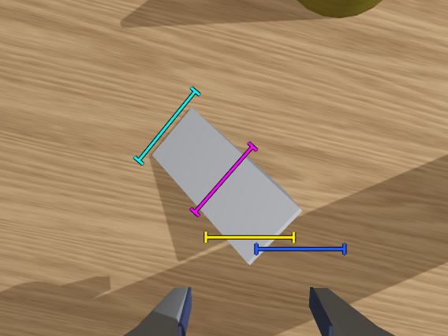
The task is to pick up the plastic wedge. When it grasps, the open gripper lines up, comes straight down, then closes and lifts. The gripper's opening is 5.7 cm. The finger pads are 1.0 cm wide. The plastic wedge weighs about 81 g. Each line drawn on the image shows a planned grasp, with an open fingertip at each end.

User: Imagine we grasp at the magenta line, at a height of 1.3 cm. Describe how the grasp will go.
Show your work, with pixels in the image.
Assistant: Open fingertips: (194, 212) and (252, 146)
Way in: clear.
The fingers overlap it by 1.7 cm from their tips.
Width at the pads: 4.1 cm
Once gripped, the pads press on it head-on.
Weight: about 81 g
Center of mass: (233, 189), 0.9 cm horizontally from the middle of where it's gripped
The pads can hold that.
Answer: It's held firmly, and lifts cleanly.
